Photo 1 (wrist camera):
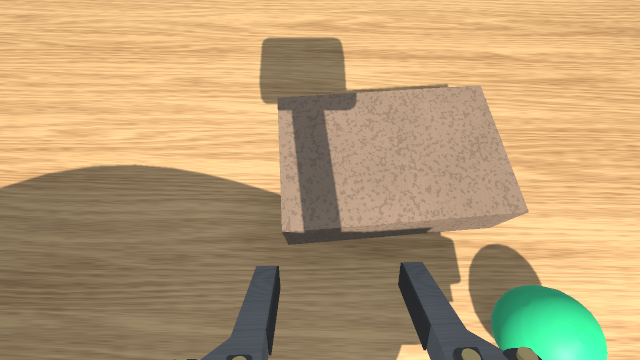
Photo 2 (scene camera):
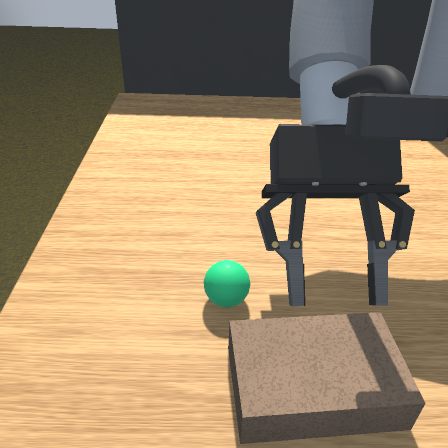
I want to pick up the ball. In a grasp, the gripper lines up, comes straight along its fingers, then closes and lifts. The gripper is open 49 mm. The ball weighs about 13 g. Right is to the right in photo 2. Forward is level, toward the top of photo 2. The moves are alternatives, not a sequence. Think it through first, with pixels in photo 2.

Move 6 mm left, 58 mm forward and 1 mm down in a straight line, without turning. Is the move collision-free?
Path of the gripper's tip: (338, 305) to (315, 252)
Height above the table: 18 mm to 17 mm
Nothing is in the way.
Answer: Yes

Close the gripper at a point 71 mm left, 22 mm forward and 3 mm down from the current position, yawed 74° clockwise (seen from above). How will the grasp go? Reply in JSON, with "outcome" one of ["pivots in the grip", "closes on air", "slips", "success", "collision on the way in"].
Open fingertips: (226, 263) and (247, 308)
Their height above the table: 15 mm
Way in: clear.
The fingers overlap it by 14 mm from their tips.
Width at the pads: 33 mm
Once gripped, the pads press on it about 15° from head-on.
Weight: about 13 g
Center of mass: (226, 283)
The pads can hold that.
Answer: {"outcome": "success"}

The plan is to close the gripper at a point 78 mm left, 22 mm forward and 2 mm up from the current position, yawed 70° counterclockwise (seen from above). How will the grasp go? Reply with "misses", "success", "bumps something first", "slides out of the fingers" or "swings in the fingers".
Open fingertips: (216, 302) and (237, 258)
Their height above the table: 20 mm
Way in: clear.
The fingers overlap it by 15 mm from their tips.
Width at the pads: 33 mm
Once gripped, the pads press on it about 10° from head-on.
Weight: about 13 g
Center of mass: (226, 283)
The pads can hold that.
Answer: success

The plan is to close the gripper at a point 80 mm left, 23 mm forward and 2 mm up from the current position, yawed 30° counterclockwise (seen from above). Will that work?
Open fingertips: (196, 290) and (252, 266)
Their height above the table: 20 mm
Way in: clear.
The fingers overlap it by 13 mm from their tips.
Width at the pads: 32 mm
Once gripped, the pads press on it about 15° from head-on.
Weight: about 13 g
Center of mass: (226, 283)
The pads can hold that.
Answer: Yes

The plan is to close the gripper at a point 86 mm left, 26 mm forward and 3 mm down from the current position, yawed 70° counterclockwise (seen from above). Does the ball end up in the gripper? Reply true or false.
Open fingertips: (206, 303) and (227, 259)
Their height above the table: 14 mm
Way in: clear.
The fingers overlap it by 13 mm from their tips.
Width at the pads: 32 mm
Once gripped, the pads press on it about 20° from head-on.
Weight: about 13 g
Center of mass: (226, 283)
The pads can hold that.
Answer: true
